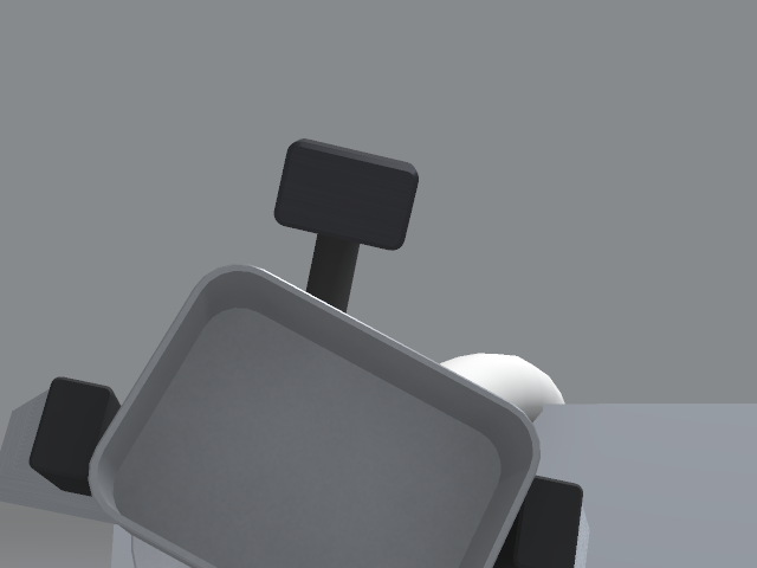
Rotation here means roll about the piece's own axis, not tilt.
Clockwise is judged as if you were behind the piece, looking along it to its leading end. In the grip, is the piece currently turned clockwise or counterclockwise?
counterclockwise
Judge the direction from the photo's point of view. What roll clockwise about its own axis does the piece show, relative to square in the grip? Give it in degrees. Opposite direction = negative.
+17
